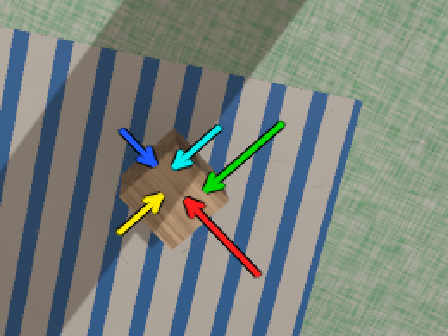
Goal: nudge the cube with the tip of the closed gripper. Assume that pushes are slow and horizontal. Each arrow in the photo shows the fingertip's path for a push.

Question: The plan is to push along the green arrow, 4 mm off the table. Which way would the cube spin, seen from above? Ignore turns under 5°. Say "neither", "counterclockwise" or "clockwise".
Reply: clockwise
